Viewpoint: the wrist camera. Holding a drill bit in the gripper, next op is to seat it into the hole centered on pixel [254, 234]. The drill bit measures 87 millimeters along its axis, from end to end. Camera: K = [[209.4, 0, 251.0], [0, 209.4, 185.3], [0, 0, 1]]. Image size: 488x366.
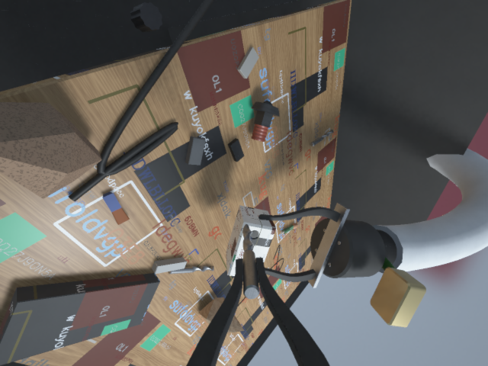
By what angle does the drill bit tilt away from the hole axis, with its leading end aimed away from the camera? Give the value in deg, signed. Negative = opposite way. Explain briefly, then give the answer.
Leading end at [247, 228]
50 mm back along its center line: [249, 256]
If it were straight, that would be at [256, 263]
The difference has a component of 7.8 px closer to the camera
At about 1.12 px/mm, that's 7.8 / 1.12 = 7.0 mm
Its tail end leans asin(7.0 / 50) = 8° that way, so its leading end points farther from the camera
Answer: 8
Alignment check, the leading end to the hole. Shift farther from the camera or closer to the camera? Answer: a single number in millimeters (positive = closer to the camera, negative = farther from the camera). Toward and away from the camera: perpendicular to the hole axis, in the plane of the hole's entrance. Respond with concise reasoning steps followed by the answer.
Leading end at [247, 228], hole at [254, 234]
Gap along the axis ≈ 16.0 mm
Pushed straight in, it lands at [245, 220]
Its miss has a component of 16.4 px closer to the camera
Scale that way ≈ 0.83 px/mm
Offset = 16.4 / 0.83 = 19.8 mm
Answer: -19.8
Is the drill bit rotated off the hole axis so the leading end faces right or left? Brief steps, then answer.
Leading end at [247, 228]
50 mm back along its center line: [249, 256]
If it were straight, that would be at [256, 263]
The difference has a component of 5.1 px left
At about 1.38 px/mm, that's 5.1 / 1.38 = 3.7 mm
Its tail end leans asin(3.7 / 50) = 4° that way, so its leading end points right
Answer: Right
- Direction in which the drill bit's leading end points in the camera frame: [-0.05, -0.21, 0.98]
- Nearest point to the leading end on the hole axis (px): [256, 243]
